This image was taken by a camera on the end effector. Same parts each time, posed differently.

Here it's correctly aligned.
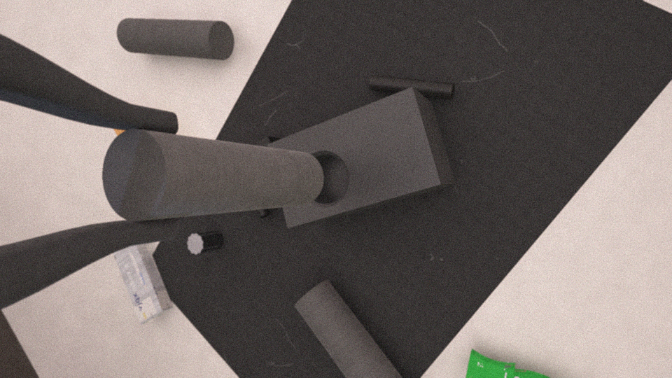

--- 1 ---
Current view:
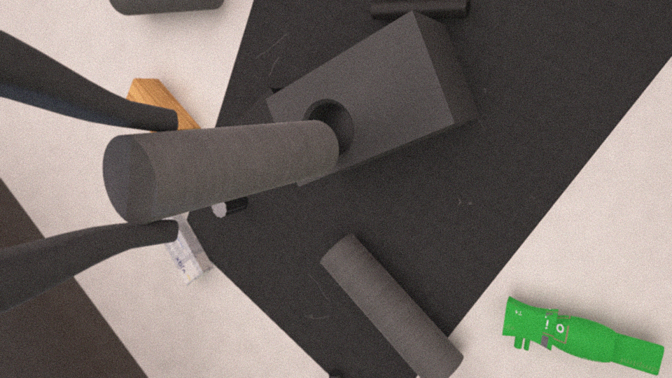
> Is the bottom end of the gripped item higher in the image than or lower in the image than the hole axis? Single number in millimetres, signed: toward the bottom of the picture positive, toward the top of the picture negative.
8
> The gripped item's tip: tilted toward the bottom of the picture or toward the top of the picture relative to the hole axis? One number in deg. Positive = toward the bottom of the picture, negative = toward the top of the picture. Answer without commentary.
0.9
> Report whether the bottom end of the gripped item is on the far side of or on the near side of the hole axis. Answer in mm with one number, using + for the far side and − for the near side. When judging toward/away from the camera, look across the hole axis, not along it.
1
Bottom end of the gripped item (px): [315, 148]
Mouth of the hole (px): [326, 130]
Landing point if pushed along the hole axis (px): [328, 145]

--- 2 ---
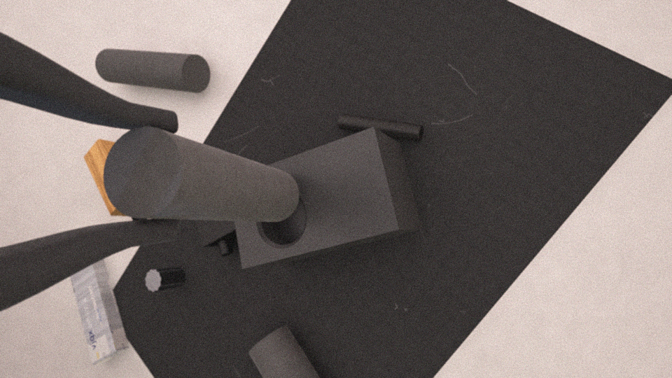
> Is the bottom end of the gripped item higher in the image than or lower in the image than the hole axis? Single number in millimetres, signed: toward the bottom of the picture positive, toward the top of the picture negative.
-12
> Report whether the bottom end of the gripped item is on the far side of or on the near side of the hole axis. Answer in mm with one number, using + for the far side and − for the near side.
-1
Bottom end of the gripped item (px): [274, 195]
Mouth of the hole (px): [280, 218]
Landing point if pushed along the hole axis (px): [283, 196]

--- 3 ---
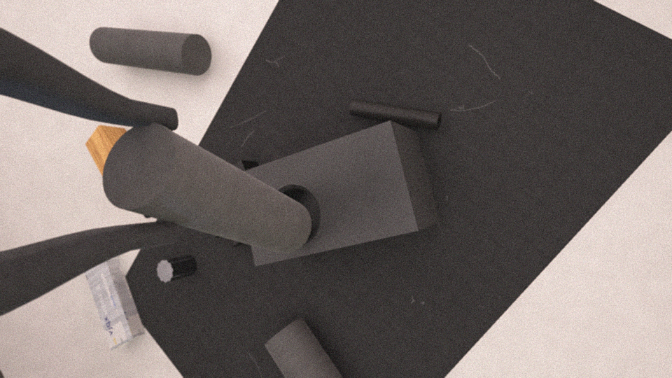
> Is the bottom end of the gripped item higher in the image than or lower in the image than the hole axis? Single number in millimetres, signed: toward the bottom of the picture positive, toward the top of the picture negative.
5
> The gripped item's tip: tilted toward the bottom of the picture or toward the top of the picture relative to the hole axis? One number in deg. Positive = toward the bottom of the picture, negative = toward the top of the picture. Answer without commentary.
15.4
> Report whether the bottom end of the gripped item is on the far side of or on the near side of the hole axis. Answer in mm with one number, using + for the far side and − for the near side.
2
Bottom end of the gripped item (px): [286, 226]
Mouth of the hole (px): [293, 215]
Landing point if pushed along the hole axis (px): [292, 225]

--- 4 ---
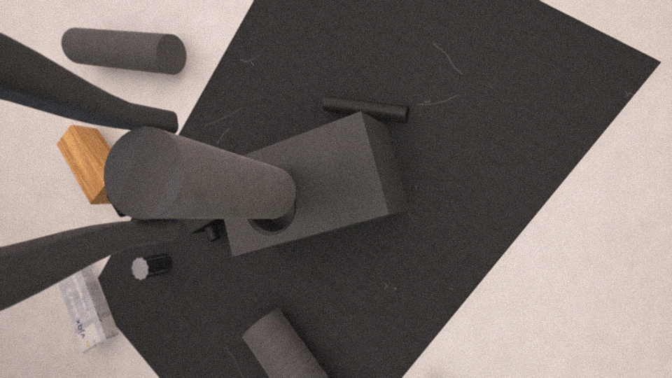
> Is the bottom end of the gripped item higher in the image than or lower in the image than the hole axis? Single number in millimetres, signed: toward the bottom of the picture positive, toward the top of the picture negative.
-7
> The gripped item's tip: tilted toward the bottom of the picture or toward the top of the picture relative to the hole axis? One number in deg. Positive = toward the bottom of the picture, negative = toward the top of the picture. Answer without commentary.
3.3
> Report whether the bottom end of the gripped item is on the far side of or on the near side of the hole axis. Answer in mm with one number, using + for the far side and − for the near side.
-4
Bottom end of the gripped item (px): [271, 192]
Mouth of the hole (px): [269, 205]
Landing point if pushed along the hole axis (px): [275, 192]

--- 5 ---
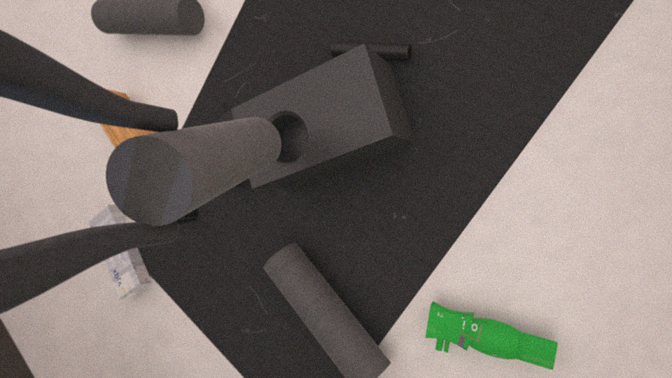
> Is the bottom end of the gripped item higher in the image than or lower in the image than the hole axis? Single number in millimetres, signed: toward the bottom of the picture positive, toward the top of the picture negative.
5
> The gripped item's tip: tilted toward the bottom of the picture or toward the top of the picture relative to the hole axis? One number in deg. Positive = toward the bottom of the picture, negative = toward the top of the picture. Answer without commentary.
-9.0
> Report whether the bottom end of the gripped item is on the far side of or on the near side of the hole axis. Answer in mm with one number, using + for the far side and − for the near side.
-1
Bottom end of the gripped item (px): [255, 143]
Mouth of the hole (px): [284, 138]
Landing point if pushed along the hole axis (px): [284, 147]

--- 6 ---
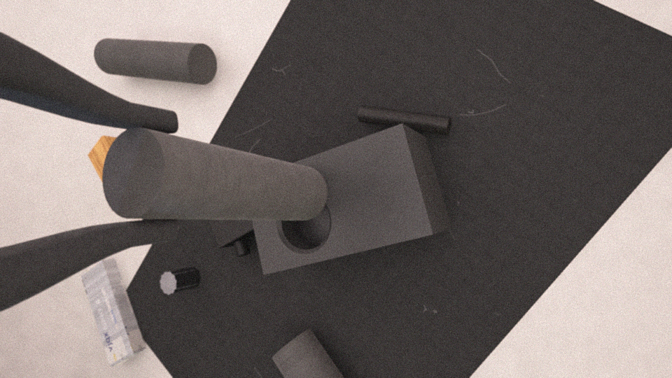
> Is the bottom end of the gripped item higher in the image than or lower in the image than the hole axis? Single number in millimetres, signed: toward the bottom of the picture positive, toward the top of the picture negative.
-15
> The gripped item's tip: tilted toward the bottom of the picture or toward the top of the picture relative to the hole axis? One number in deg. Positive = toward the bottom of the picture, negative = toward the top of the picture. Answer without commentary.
3.0
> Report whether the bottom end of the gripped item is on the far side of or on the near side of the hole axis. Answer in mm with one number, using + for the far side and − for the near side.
-2
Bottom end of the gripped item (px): [303, 193]
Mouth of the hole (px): [302, 222]
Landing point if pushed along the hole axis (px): [304, 193]

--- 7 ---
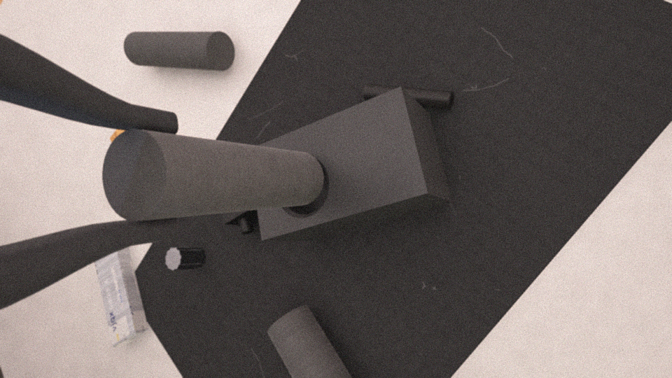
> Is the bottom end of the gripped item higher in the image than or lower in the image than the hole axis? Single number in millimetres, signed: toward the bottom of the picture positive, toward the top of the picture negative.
-4
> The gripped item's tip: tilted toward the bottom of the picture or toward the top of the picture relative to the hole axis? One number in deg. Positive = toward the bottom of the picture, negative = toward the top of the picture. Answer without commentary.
-6.5
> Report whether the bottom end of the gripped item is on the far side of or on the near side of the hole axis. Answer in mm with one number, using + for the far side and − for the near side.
1
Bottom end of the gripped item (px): [299, 178]
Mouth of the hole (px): [302, 186]
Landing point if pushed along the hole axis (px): [302, 179]
